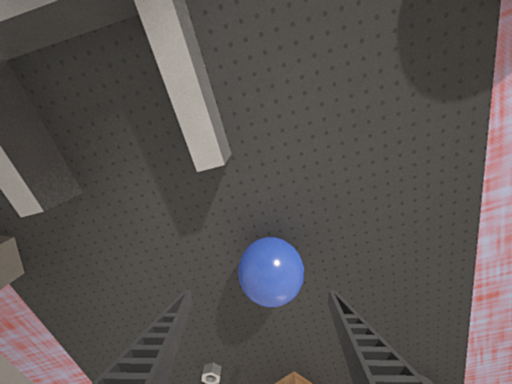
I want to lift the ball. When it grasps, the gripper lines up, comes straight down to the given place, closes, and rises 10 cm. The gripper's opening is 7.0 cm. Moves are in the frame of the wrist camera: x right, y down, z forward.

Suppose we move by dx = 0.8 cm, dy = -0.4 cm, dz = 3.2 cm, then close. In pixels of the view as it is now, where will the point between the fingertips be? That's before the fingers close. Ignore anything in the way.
(271, 266)

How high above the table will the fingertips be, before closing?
4.5 cm

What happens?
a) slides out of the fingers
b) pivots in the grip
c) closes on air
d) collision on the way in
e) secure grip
c

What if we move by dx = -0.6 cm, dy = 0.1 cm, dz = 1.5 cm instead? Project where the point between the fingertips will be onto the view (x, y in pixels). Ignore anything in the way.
(249, 284)

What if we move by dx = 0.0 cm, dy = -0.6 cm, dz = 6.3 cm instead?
(258, 251)

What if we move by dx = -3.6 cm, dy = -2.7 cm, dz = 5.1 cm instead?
(210, 226)

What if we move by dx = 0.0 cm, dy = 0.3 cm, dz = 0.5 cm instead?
(259, 298)

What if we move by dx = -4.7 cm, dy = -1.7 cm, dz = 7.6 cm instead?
(203, 234)

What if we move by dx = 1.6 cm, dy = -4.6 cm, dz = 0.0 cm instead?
(290, 206)
